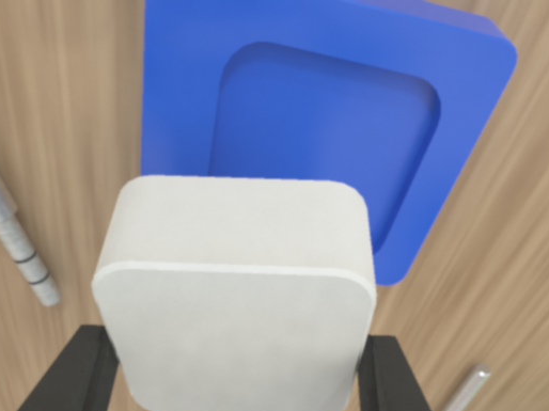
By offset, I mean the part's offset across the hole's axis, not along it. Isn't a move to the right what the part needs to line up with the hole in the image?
Yes
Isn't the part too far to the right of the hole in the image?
No
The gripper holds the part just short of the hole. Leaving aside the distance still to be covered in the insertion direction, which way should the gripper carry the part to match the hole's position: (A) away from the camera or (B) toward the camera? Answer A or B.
B
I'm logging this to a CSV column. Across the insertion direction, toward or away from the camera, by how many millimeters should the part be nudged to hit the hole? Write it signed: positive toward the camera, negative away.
5
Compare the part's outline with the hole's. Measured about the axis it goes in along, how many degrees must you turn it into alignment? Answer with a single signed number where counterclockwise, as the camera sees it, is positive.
-11.1 degrees
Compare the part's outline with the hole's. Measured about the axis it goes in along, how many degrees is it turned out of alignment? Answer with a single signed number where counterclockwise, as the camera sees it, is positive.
+11.1 degrees
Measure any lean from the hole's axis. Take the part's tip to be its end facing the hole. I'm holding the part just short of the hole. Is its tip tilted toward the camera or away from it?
Toward the camera.
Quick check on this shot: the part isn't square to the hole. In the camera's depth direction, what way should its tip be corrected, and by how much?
Away from the camera, 5.5°
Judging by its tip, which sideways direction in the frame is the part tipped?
Right
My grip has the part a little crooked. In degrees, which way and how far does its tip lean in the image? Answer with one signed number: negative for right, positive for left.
-3.3°
